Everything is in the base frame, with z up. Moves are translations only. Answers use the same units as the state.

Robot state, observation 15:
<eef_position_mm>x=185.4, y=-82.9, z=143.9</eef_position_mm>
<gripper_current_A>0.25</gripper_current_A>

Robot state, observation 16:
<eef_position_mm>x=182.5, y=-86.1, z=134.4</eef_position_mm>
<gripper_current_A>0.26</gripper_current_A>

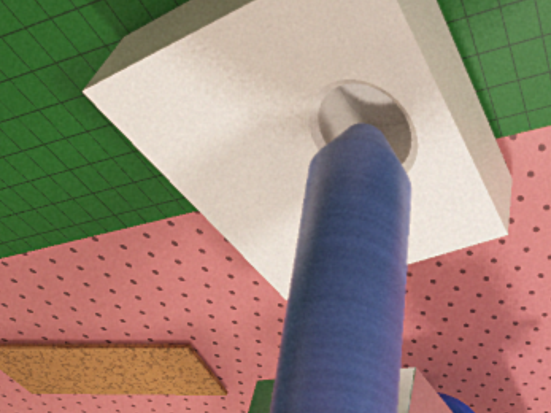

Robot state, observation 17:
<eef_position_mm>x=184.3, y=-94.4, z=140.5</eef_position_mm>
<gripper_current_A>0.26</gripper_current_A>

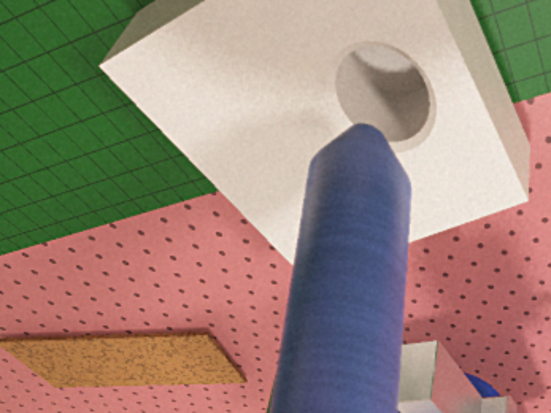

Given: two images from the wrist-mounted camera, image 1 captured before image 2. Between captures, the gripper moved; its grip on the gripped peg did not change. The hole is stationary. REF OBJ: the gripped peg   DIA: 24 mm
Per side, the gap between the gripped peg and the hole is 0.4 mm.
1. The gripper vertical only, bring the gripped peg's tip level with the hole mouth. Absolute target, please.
x=184.3, y=-94.4, z=122.5
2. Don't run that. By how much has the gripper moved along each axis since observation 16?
x=1.8, y=-8.3, z=6.1
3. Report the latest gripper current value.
0.26 A
